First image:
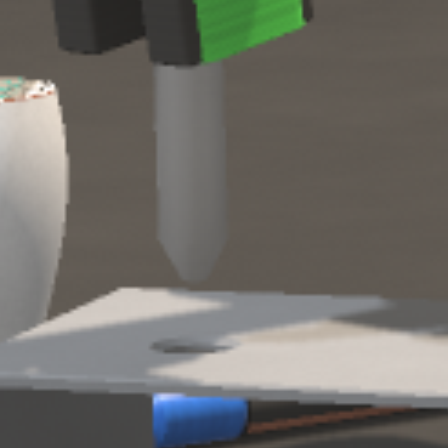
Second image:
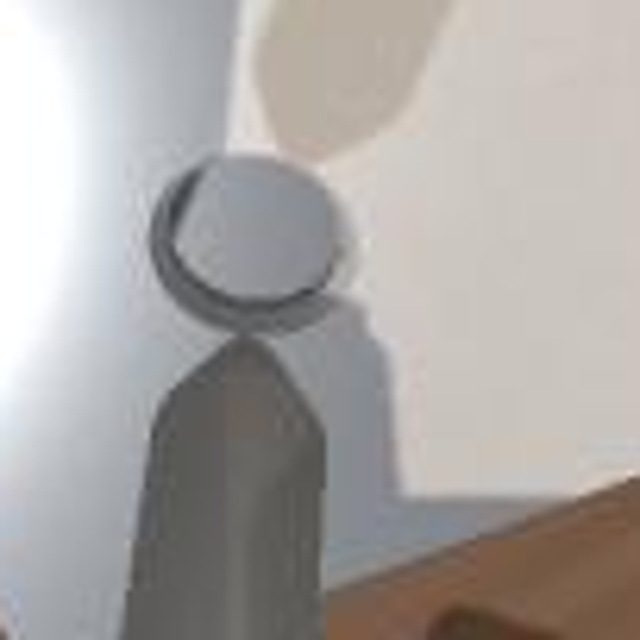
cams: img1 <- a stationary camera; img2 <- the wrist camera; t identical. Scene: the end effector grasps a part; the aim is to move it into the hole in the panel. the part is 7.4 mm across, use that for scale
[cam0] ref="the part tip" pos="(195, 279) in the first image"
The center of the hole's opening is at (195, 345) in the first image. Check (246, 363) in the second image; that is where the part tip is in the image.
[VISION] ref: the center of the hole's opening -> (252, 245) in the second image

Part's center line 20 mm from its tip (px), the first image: (189, 95)
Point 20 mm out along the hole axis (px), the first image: (189, 162)
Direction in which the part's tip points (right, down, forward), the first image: [0.04, 0.98, 0.17]
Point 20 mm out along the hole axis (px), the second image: (214, 614)
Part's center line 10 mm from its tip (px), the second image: (227, 554)
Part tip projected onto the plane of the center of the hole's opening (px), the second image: (258, 246)
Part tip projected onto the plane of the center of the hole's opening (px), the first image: (197, 345)
